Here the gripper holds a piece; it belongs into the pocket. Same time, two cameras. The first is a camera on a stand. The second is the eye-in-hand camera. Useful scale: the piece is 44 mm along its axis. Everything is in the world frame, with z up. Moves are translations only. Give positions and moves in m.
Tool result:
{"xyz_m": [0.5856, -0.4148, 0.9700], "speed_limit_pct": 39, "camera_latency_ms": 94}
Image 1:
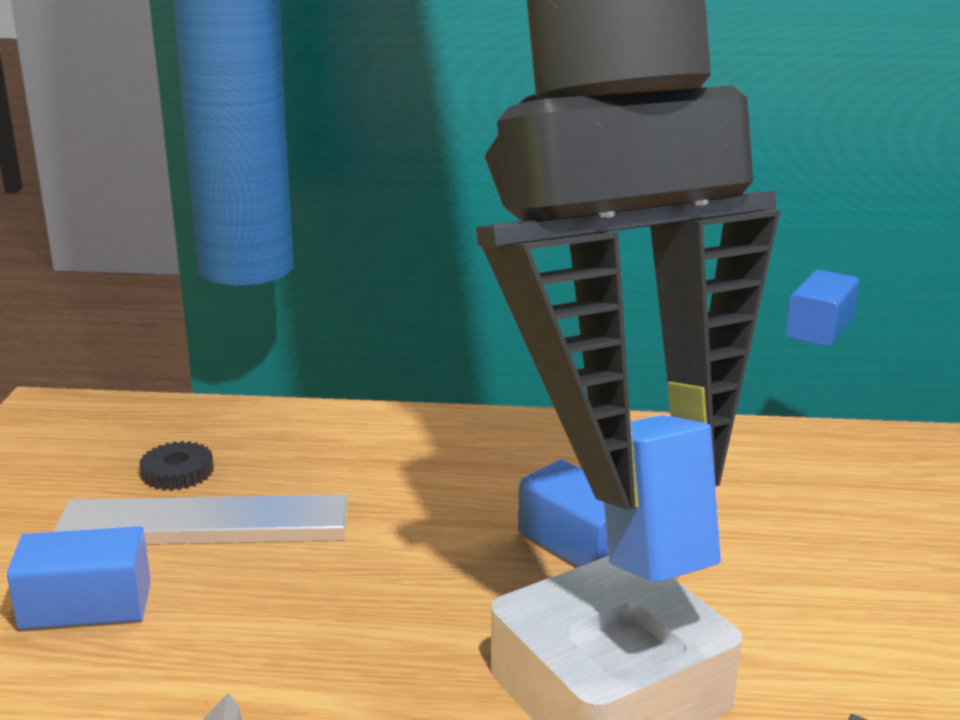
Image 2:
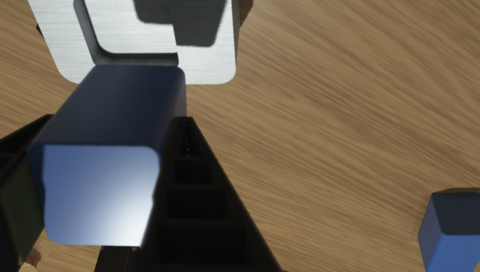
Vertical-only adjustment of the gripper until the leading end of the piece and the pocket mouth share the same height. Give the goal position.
[0.5856, -0.4148, 0.9404]
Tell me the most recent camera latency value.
94 ms
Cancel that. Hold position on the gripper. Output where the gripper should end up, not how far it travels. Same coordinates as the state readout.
[0.5856, -0.4148, 0.9700]
